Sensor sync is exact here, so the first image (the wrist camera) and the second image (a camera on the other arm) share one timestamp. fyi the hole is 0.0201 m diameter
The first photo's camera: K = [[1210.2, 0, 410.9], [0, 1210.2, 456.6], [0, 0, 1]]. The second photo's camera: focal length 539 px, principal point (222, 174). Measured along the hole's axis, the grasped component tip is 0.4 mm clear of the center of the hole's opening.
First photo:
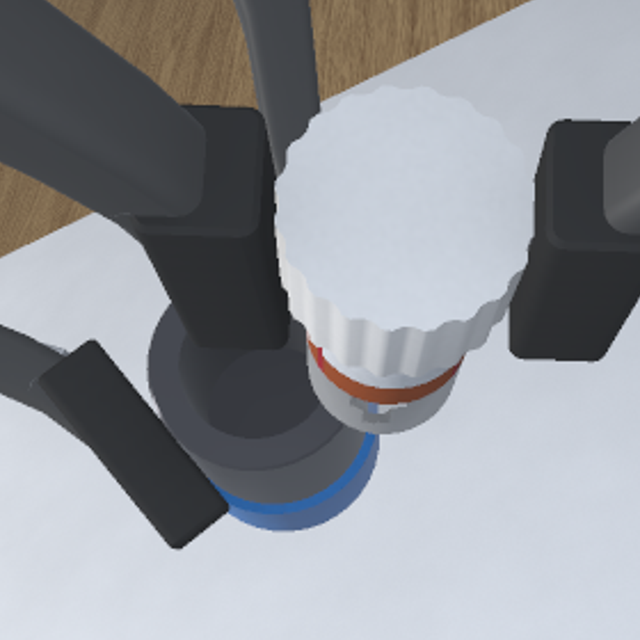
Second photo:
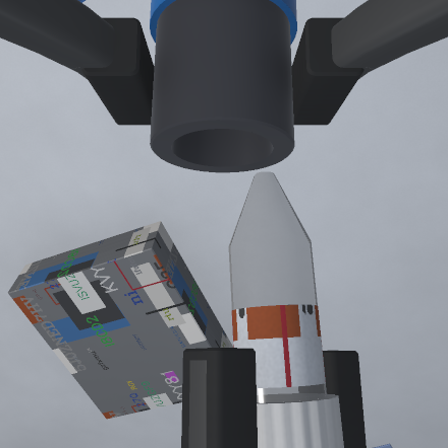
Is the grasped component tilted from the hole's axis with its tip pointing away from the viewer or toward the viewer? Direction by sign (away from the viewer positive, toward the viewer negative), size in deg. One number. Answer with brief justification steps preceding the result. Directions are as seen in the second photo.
If it were straight, the grasped component would be seen about 71° from end-on
It's seen about 72° from end-on
Its rear end leans 72 - 71 = 1° away from the viewer, so its tip points toward the viewer
Answer: -1
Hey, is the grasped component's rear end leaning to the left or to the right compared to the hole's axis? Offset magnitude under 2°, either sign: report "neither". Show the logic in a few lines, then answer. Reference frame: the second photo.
Tip at (264, 174)
50 mm back along its center line: (283, 420)
If it were straight, that would be at (268, 421)
The difference has a component of 14.6 px to the right
At about 5.24 px/mm, that's 14.6 / 5.24 = 2.8 mm
Its rear end leans asin(2.8 / 50) = 3° that way, so its tip points to the left
Answer: Right
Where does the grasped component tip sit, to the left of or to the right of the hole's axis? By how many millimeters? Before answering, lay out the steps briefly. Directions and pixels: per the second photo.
Tip at (264, 174), hole at (222, 149)
Gap along the axis ≈ 0.4 mm
Pushed straight in, it lands at (264, 172)
Its miss has a component of 41.7 px to the right
Scale that way ≈ 4.77 px/mm
Offset = 41.7 / 4.77 = 8.7 mm
Answer: 8.7 mm right
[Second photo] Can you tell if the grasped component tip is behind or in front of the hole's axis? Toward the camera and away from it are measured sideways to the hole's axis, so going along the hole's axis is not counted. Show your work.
The second photo: tip at (264, 174), hole at (222, 149)
The first photo: tip at (377, 397), hole at (255, 363)
Let g be the gap along the axis, d the offset away from the second photo's camera, and s the offset to the right in the second photo
s ≈ 8.7 mm
In the second photo it looks 5.5 mm out along the axis: 0.93 g + 0.37 d - 0.02 s = 5.5
In the first photo it looks -9.8 mm out along the axis: 0.29 g - 0.9 d + 0.32 s = -9.8
Solving: g = 0.5 mm, d = 14.1 mm
Answer: Behind
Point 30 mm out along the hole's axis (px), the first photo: (224, 286)
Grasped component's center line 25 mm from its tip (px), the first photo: (386, 336)
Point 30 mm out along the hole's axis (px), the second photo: (220, 304)
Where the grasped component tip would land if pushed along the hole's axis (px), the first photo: (377, 398)
